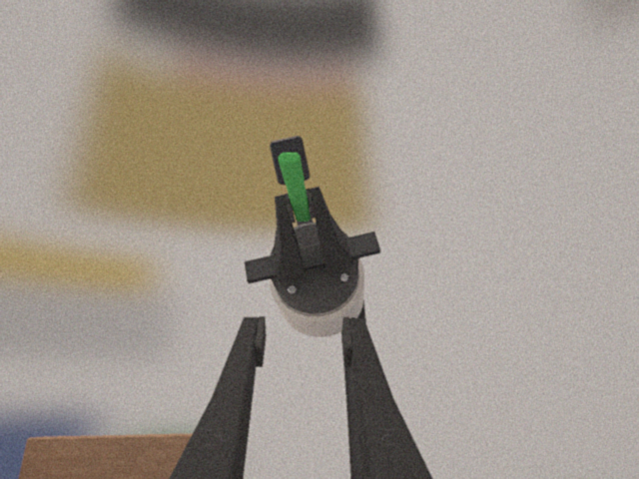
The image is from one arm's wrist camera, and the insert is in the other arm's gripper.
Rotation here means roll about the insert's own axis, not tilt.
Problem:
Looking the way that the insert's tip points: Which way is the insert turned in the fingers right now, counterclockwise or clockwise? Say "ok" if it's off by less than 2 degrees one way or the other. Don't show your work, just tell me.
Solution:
Counterclockwise
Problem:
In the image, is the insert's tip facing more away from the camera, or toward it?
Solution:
Toward
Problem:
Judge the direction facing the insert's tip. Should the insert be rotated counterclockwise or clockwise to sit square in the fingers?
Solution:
Counterclockwise
